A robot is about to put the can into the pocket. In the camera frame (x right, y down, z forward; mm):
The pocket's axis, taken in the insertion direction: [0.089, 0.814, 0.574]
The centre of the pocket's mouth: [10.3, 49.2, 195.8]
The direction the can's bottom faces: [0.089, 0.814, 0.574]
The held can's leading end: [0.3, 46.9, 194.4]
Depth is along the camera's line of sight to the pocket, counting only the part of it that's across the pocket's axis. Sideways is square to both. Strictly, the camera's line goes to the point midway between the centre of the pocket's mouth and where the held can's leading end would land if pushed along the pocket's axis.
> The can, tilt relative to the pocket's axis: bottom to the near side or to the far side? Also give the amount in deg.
0.0 degrees
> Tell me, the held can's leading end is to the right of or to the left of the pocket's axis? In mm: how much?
left, 9.7 mm
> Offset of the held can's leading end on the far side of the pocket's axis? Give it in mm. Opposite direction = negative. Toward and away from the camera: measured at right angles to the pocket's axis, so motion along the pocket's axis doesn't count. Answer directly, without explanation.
0.8
